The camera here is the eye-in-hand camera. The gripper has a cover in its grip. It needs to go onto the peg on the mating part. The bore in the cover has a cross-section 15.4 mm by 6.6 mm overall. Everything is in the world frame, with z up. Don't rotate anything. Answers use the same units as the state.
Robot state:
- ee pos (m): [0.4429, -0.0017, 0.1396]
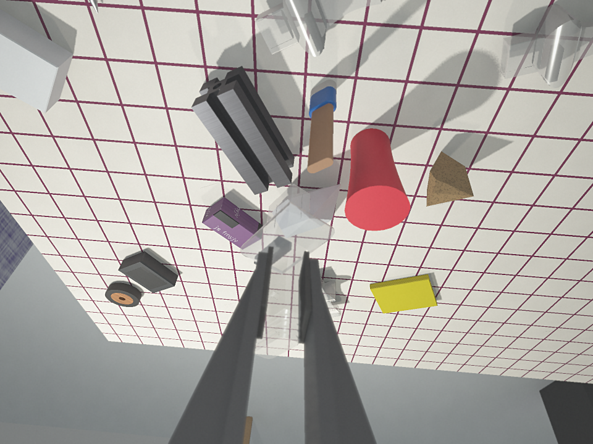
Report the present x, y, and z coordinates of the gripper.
[0.4429, -0.0017, 0.1396]
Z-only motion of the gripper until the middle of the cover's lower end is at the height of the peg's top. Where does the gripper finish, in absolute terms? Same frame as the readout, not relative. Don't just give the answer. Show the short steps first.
Now at [0.4429, -0.0017, 0.1396]
Move by [0.0000, 0.0000, -0.0226]
x: 0.4429 + 0.0000 = 0.4429
y: -0.0017 + 0.0000 = -0.0017
z: 0.1396 - 0.0226 = 0.1170
Answer: [0.4429, -0.0017, 0.1170]
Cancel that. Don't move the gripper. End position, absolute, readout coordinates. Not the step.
[0.4429, -0.0017, 0.1396]
